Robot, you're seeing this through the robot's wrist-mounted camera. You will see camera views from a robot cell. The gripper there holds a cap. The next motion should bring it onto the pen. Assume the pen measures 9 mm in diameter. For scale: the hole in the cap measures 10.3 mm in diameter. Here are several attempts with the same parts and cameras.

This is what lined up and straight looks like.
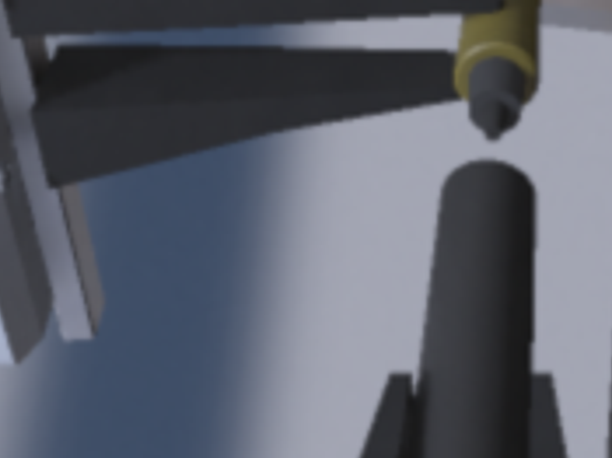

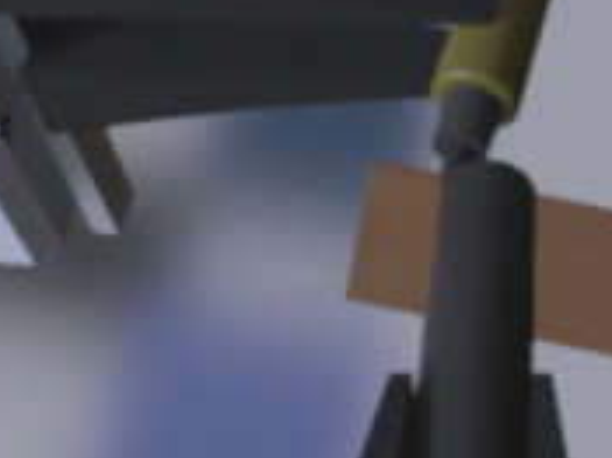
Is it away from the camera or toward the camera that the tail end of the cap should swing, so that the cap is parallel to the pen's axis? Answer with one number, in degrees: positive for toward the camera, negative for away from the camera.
-19
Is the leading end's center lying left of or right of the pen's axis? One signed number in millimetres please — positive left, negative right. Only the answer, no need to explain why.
-5.8
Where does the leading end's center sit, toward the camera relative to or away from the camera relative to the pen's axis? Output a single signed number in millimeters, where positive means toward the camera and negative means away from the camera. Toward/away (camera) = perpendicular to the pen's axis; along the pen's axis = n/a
3.3
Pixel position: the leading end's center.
[488, 196]
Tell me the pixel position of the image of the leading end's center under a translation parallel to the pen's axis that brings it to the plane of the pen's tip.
[492, 182]
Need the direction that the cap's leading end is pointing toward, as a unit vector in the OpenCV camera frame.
[0.03, -0.59, 0.81]

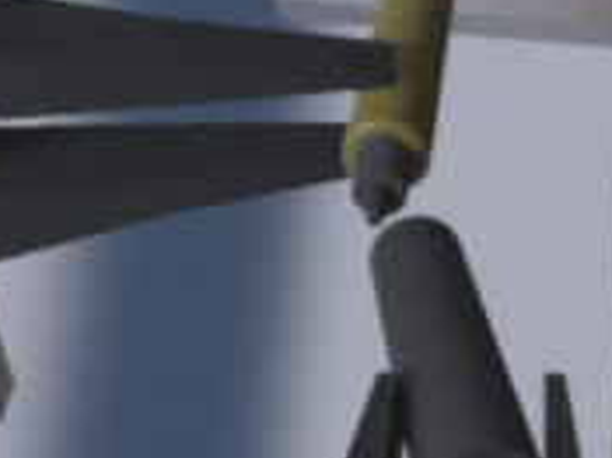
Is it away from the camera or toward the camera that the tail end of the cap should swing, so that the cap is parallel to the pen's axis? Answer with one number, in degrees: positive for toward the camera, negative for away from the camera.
-16
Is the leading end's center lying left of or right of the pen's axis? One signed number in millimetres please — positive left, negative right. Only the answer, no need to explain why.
-6.6
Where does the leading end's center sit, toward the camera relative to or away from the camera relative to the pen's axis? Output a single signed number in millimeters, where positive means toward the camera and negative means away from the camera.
-2.5
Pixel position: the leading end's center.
[416, 257]
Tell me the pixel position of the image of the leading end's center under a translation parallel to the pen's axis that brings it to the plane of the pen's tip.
[418, 240]
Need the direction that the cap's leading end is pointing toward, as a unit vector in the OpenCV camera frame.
[-0.20, -0.36, 0.91]

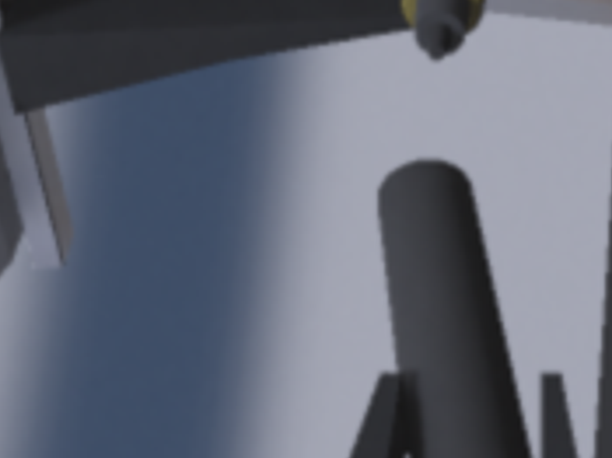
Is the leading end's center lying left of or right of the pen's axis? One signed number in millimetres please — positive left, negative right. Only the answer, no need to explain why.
-1.3
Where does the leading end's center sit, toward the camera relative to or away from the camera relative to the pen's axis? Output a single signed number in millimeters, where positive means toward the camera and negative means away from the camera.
-4.8
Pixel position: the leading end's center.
[425, 195]
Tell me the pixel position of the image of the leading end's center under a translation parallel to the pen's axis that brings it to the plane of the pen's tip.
[441, 81]
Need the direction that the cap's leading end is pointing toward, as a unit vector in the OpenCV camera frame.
[-0.17, -0.59, 0.79]

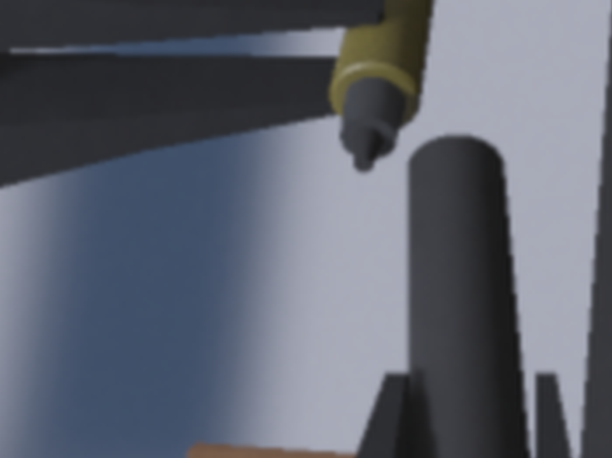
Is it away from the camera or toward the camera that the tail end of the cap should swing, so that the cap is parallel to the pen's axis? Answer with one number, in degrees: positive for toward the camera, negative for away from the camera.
2
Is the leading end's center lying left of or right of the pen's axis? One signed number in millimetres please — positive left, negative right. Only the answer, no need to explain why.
-12.5
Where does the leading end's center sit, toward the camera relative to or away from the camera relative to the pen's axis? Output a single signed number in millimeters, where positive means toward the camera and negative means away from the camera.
4.8
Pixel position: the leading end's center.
[456, 168]
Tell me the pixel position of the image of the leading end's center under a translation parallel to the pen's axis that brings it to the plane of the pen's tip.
[457, 152]
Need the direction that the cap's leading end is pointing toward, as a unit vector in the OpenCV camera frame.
[-0.07, -0.70, 0.72]

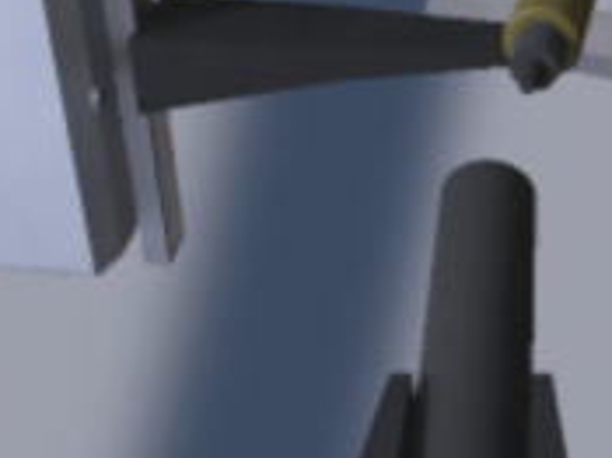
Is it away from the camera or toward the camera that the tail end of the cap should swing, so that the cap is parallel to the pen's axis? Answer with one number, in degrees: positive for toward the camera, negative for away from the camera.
1
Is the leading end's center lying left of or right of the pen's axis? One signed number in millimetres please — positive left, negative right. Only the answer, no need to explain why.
0.1
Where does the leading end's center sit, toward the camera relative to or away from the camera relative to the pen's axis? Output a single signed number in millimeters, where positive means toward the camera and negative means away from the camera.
0.1
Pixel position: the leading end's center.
[488, 196]
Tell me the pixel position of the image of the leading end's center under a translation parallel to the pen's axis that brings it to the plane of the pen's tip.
[527, 86]
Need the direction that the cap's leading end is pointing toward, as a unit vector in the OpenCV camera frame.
[0.03, -0.59, 0.81]

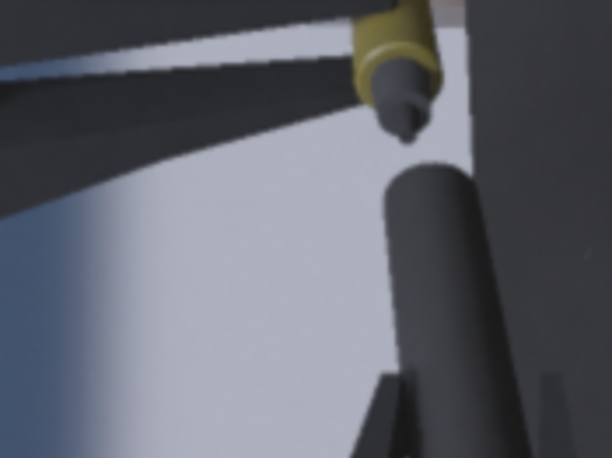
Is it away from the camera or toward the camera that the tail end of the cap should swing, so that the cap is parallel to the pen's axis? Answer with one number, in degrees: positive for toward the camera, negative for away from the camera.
-1
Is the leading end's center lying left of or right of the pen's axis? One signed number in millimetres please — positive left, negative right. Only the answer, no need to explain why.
-1.9
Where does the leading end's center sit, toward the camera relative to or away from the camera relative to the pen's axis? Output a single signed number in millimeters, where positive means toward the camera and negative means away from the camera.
-3.8
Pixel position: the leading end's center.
[430, 199]
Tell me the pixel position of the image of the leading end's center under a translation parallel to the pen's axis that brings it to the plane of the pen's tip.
[424, 156]
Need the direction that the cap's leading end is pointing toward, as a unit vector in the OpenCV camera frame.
[-0.15, -0.58, 0.80]
